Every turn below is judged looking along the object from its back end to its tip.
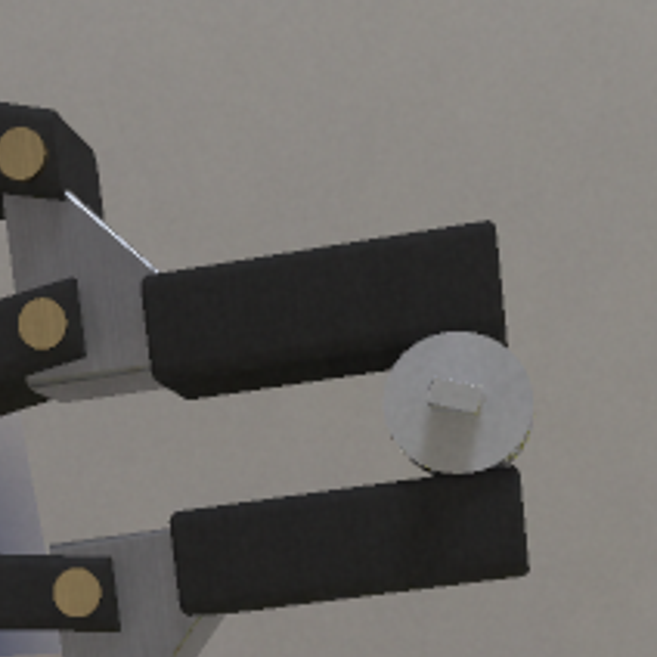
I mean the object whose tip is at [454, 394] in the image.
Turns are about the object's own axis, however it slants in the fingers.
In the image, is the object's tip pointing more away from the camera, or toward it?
toward

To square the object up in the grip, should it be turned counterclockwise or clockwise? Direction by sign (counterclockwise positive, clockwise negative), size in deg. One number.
-19
